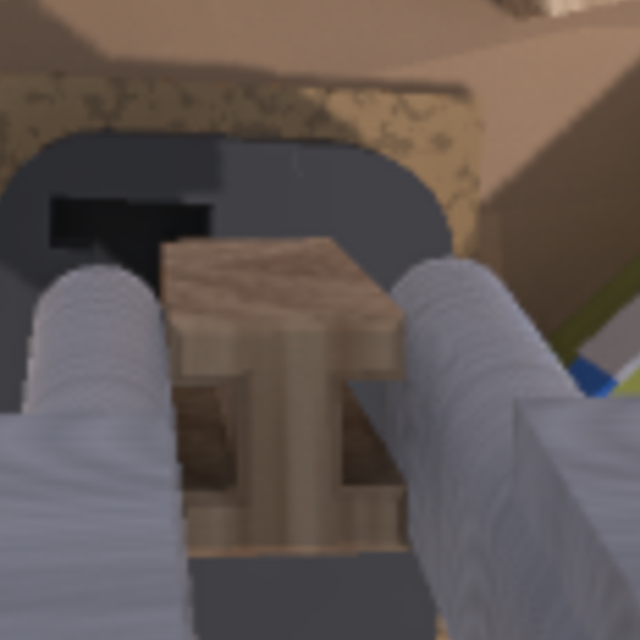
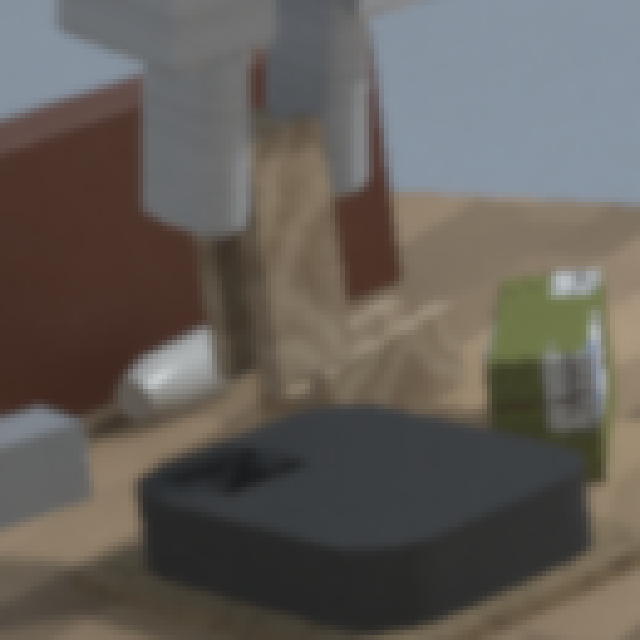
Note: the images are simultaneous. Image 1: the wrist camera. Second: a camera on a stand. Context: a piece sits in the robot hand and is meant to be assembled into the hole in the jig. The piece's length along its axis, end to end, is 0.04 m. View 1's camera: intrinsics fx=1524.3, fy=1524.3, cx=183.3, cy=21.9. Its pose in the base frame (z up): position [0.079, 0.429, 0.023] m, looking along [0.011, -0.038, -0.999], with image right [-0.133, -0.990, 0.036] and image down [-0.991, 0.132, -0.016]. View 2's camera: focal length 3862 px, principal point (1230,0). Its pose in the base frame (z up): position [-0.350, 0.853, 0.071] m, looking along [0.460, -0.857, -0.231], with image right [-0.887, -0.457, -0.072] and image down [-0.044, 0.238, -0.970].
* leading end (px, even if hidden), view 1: (247,323)
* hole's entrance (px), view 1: (128,281)
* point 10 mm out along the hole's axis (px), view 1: (128,298)
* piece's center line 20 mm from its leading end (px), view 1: (265,371)
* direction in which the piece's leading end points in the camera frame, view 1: [-0.02, 0.02, 1.00]
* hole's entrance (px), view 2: (236,471)
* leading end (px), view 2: (285,369)
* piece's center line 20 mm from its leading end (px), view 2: (267,246)
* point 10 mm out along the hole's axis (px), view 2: (227,410)
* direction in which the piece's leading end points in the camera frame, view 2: [0.08, 0.97, 0.24]
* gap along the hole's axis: 1.34 cm
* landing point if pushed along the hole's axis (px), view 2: (296,450)
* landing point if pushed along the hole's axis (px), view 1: (237,298)
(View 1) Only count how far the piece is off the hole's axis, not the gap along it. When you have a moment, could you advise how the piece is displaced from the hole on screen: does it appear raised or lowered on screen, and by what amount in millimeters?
Lowered, 1.7 mm
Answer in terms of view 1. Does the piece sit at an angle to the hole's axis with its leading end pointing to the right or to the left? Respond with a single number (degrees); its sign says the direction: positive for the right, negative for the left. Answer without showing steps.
1
